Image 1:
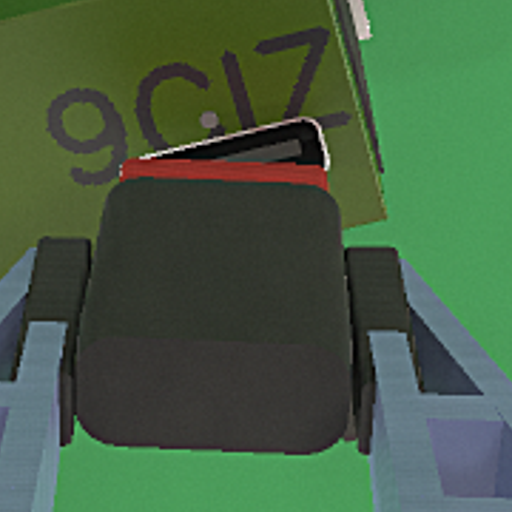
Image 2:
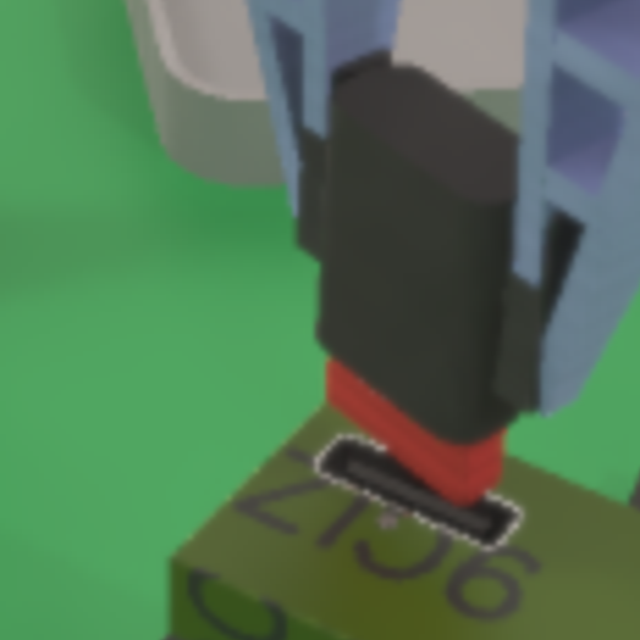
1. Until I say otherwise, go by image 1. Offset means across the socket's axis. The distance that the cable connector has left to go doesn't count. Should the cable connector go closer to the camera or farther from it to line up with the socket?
Farther
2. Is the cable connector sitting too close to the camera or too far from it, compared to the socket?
Too close
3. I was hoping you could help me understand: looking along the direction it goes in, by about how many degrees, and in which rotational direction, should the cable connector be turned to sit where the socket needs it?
17° counterclockwise
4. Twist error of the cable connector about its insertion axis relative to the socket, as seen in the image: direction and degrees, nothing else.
clockwise 17°
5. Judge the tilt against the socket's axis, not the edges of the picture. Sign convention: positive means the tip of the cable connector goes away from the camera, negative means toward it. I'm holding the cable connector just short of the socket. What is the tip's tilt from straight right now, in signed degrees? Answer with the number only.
2
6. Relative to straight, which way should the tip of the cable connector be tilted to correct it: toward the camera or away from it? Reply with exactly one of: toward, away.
toward
